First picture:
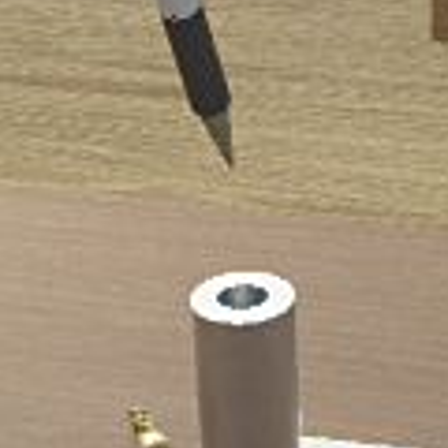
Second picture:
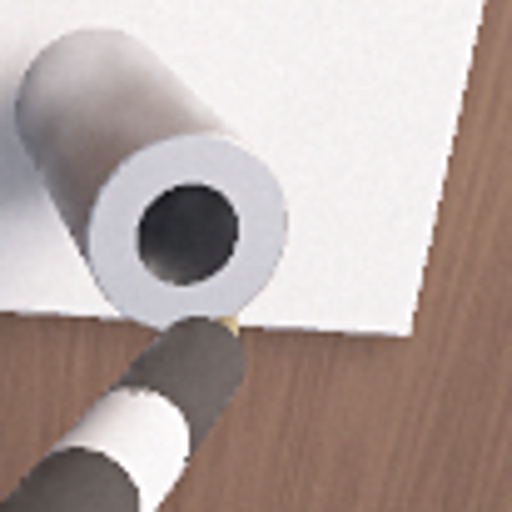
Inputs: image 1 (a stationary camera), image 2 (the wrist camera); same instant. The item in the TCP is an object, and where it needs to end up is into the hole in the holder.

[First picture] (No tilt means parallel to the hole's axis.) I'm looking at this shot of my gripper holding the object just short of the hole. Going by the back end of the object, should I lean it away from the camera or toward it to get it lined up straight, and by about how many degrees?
Away from the camera, 21°

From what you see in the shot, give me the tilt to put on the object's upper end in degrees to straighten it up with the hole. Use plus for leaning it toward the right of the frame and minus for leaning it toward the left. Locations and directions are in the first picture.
10°

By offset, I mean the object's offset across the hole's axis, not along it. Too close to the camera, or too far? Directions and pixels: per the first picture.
Too close.
